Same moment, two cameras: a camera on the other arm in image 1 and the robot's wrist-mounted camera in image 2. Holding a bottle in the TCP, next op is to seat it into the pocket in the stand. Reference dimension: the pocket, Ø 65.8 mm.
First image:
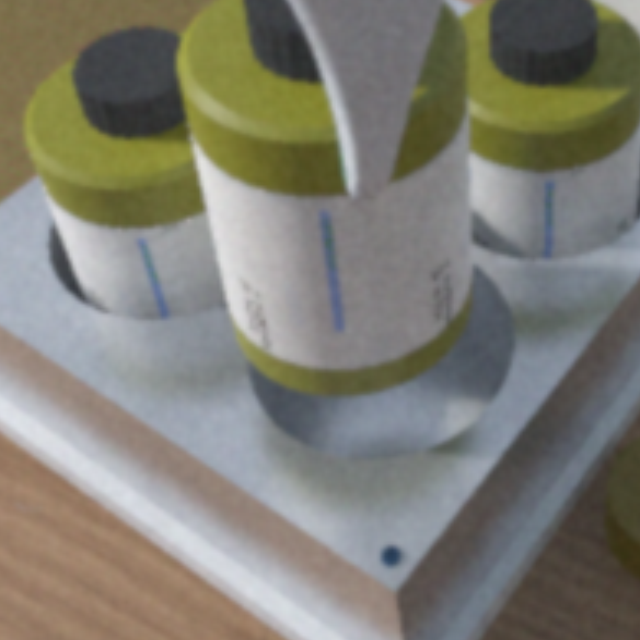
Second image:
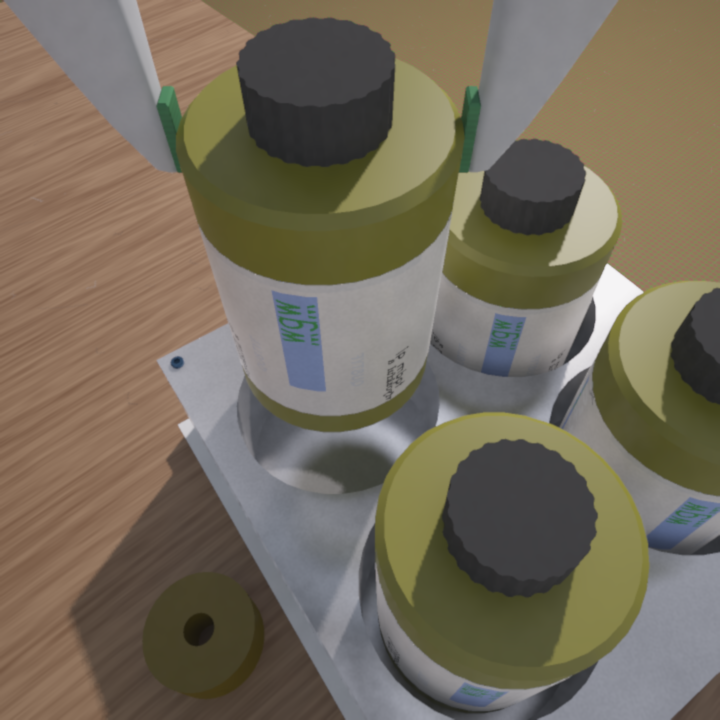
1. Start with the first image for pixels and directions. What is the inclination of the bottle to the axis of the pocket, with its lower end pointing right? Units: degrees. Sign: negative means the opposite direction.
-1
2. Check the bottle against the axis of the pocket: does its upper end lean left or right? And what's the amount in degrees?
1 deg right
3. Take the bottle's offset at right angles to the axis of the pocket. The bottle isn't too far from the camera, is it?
No, it isn't.
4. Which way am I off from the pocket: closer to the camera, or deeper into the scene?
Closer to the camera.
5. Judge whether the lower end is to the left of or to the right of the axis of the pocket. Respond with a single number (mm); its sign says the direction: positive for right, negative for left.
-5
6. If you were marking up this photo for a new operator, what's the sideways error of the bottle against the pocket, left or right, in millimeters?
Left, 5 mm
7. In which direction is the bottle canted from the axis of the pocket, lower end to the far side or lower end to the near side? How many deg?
2 deg to the near side
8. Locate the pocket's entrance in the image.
(382, 340)
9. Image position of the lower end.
(354, 304)
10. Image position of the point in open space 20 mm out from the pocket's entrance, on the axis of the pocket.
(376, 290)
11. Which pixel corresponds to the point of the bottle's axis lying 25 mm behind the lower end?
(346, 232)
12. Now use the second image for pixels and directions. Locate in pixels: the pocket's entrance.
(337, 397)
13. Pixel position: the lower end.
(334, 353)
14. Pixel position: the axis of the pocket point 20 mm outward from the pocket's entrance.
(333, 363)
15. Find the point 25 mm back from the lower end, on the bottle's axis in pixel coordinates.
(331, 301)
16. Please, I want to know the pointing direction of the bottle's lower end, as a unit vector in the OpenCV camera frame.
[0.00, 0.55, 0.84]
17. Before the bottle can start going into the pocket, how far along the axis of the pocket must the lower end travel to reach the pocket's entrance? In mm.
17 mm
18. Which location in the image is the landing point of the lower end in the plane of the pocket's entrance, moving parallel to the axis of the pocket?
(338, 383)
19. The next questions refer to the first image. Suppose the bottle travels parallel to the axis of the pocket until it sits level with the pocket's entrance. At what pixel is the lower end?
(361, 347)
